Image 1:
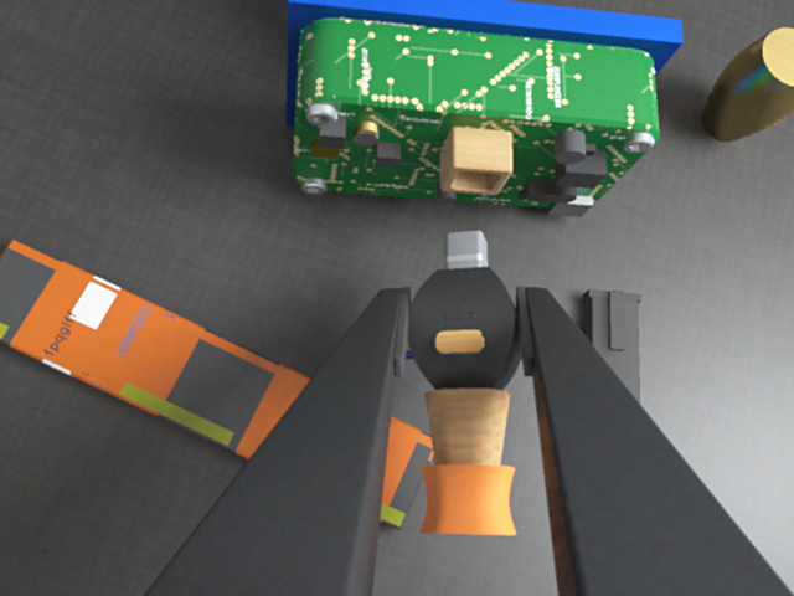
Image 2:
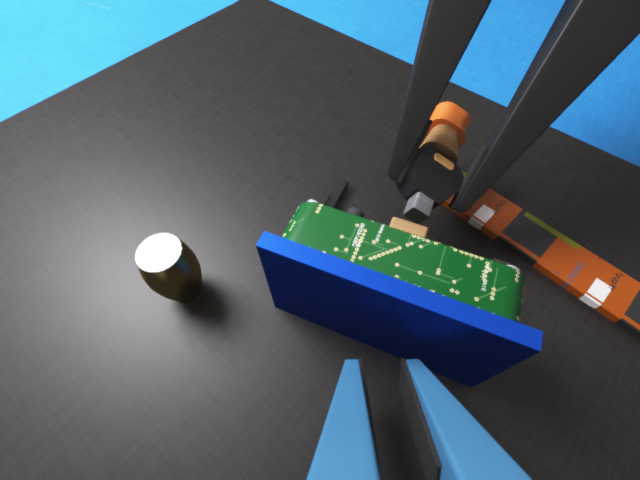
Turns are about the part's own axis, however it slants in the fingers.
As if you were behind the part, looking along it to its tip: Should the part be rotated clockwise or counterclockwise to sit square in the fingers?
clockwise
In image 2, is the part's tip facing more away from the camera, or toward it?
toward
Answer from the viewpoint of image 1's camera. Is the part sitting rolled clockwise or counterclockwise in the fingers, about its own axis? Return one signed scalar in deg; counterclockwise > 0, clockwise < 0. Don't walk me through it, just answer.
11
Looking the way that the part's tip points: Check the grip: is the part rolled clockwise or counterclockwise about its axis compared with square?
counterclockwise
